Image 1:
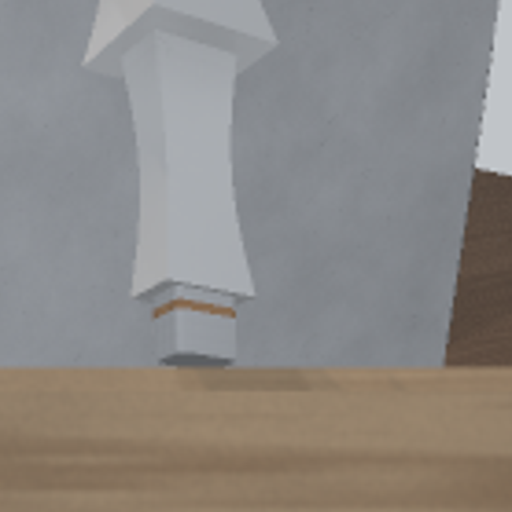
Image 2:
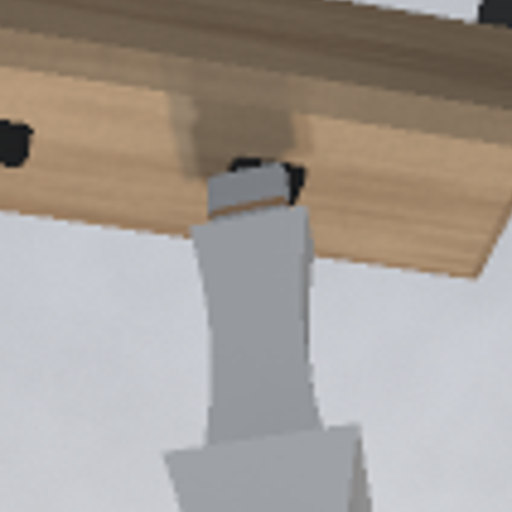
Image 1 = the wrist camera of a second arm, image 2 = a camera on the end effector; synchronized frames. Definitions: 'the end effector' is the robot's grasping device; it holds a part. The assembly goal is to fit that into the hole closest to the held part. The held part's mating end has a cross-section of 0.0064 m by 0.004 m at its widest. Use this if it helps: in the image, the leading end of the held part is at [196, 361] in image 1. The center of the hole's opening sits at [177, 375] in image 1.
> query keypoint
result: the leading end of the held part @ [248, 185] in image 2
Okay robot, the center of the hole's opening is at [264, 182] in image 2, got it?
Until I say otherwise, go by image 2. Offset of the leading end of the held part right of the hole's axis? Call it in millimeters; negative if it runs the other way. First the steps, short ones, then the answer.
Leading end at [248, 185], hole at [264, 182]
Gap along the axis ≈ 1.1 mm
Pushed straight in, it lands at [246, 177]
Its miss has a component of 16.2 px left
Scale that way ≈ 12.32 px/mm
Offset = 16.2 / 12.32 = 1.3 mm
So: -1.3
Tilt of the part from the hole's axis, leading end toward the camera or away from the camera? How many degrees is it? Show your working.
Leading end at [248, 185]
30 mm back along its center line: [270, 485]
If it were straight, that would be at [296, 433]
The difference has a component of 50.1 px away from the camera
At about 9.7 px/mm, that's 50.1 / 9.7 = 5.2 mm
Its rear end leans asin(5.2 / 30) = 10° that way, so its leading end points toward the camera
So: Toward, 10°
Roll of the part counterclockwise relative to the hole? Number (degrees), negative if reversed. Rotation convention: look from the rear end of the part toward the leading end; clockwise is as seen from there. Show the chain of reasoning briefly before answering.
Across its leading end, its midline runs from [209, 193] to [287, 177]
Matched to the hole, that would run from [210, 180] to [285, 191]
So it's rolled about 27° counterclockwise
So: 27
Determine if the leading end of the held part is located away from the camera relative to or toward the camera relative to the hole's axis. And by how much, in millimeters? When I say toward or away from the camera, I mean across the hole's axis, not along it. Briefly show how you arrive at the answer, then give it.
Image 2: leading end at [248, 185], hole at [264, 182]
Image 1: leading end at [196, 361], hole at [177, 375]
Let g be the gap along the axis, d the offset away from image 2's camera, and s the offset to the right in image 2
s ≈ -1.3 mm
In image 2 it looks -0.1 mm out along the axis: 0.58 g + 0.81 d + 0.01 s = -0.1
In image 1 it looks 1.1 mm out along the axis: 1.0 g - 0.07 d + 0.05 s = 1.1
Solving: g = 1.1 mm, d = -0.9 mm
So: Toward, 0.9 mm
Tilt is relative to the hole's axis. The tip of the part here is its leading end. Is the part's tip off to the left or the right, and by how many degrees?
The right, 5°
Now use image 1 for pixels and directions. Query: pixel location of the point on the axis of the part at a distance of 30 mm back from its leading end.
[178, 53]
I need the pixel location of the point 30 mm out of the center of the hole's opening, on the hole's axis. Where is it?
[172, 35]
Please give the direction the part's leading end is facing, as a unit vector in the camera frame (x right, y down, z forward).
[0.00, 0.96, -0.29]
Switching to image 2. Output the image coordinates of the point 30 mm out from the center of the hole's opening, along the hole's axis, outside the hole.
[314, 427]
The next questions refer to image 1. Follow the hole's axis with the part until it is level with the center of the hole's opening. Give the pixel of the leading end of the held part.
[196, 374]
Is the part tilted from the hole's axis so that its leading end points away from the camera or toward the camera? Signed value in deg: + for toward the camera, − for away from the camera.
11
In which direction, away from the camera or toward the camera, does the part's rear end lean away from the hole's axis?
Away
